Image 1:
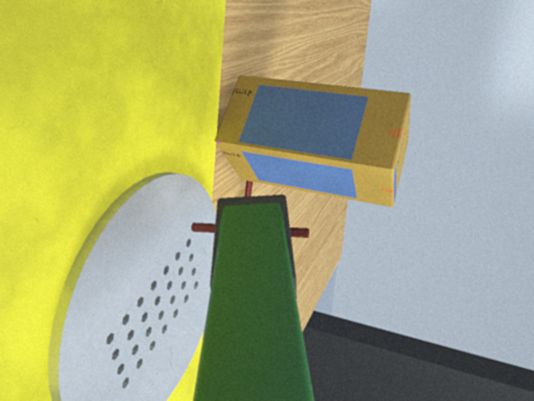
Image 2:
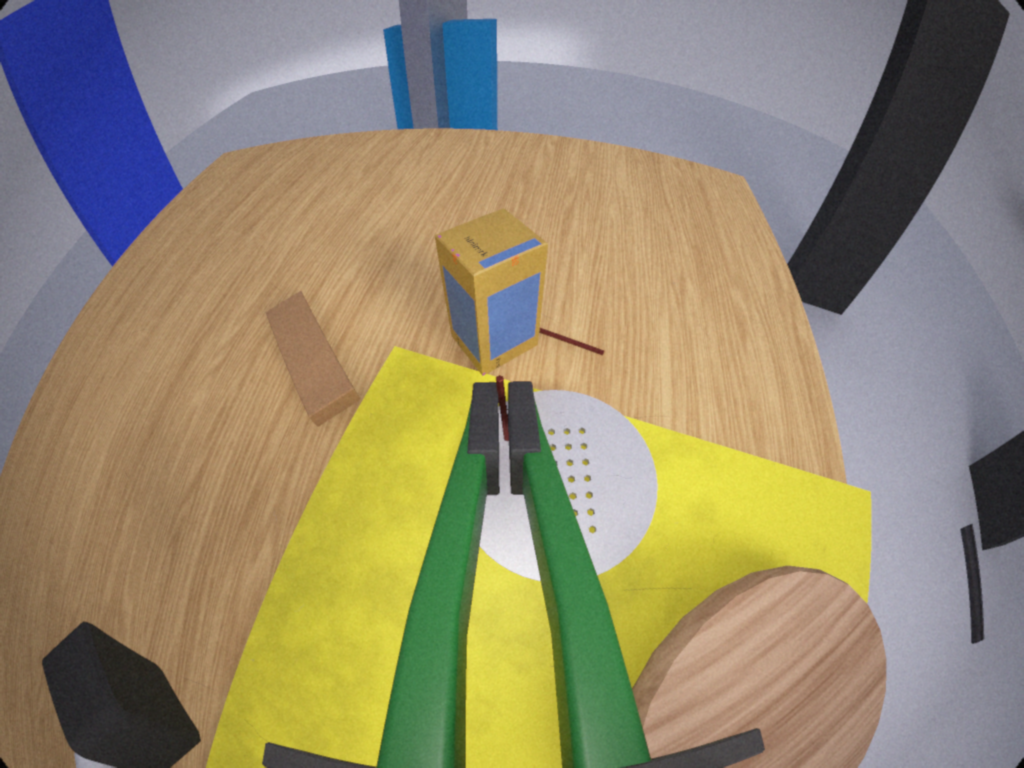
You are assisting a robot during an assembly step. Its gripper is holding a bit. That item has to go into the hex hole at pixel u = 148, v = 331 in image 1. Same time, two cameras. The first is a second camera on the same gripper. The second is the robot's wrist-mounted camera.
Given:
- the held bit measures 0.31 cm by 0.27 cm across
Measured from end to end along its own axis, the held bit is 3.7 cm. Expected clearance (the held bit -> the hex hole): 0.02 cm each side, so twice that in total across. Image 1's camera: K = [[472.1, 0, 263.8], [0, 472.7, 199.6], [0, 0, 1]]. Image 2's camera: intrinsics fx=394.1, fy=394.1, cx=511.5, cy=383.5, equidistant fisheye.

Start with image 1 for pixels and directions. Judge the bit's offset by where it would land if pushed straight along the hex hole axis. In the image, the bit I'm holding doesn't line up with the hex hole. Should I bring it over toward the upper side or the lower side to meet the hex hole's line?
lower
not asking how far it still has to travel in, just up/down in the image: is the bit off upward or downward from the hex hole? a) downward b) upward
b
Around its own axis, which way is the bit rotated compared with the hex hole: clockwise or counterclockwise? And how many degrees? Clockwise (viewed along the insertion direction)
Unclear from this view: somewhere between 24.0° clockwise and 9.0° counterclockwise. I'd look again from closer, or from another side.
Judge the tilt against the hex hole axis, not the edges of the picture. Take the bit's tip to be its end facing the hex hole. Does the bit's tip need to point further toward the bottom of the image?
No
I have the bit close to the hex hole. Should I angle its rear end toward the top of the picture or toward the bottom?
Bottom
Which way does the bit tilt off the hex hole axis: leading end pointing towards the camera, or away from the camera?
towards
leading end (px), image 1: [192, 227]
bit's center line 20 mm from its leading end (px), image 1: [253, 230]
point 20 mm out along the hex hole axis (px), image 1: [204, 350]
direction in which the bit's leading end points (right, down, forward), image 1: [-0.97, -0.03, 0.24]
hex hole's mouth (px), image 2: [572, 495]
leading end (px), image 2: [507, 438]
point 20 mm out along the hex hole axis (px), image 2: [581, 481]
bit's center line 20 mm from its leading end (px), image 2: [503, 408]
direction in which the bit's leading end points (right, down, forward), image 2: [0.06, 0.66, 0.75]
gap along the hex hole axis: 6.4 mm
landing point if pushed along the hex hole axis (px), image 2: [507, 444]
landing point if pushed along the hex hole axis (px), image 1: [175, 223]
